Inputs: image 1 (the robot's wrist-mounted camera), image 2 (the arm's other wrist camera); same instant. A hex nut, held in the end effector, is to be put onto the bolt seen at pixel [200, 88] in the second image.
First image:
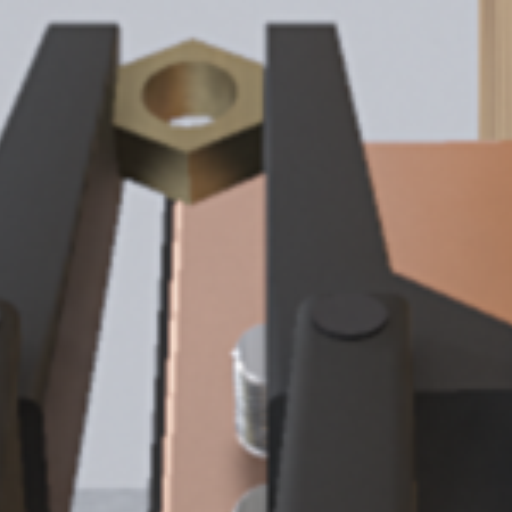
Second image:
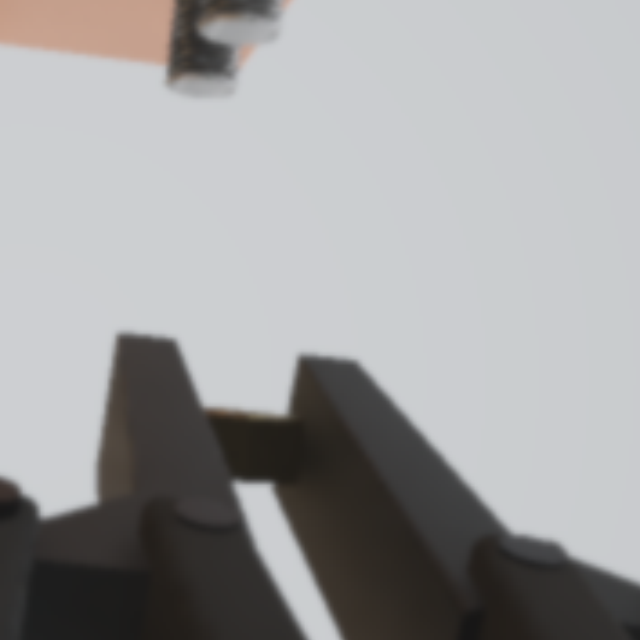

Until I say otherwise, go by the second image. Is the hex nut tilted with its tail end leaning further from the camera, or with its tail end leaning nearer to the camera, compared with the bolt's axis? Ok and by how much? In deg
5° further
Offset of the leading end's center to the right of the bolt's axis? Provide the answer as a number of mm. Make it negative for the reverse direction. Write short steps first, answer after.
Leading end at [235, 410], bolt at [200, 88]
Gap along the axis ≈ 33.3 mm
Pushed straight on, it lands at [267, 95]
Its miss has a component of 66.6 px to the right
Scale that way ≈ 9.55 px/mm
Offset = 66.6 / 9.55 = 7.0 mm
Answer: 7.0
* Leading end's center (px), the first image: [193, 148]
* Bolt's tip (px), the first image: [271, 351]
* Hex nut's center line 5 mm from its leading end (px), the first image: [190, 107]
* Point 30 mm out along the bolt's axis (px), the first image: [271, 165]
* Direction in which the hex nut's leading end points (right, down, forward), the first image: [-0.02, 0.76, 0.65]
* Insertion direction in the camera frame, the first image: [-0.04, 0.70, 0.71]
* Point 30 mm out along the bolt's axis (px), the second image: [171, 371]
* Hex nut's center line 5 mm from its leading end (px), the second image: [230, 458]
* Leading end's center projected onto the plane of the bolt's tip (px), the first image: [204, 358]
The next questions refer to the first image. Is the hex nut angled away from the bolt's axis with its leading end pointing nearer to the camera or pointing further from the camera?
Nearer
